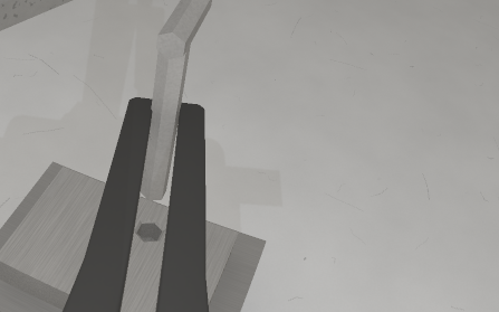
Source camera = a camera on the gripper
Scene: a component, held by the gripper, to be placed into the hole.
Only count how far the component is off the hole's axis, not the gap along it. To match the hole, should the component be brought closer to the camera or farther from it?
Farther

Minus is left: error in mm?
-1 mm

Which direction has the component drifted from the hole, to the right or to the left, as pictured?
It has drifted to the left.

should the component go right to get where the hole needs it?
yes
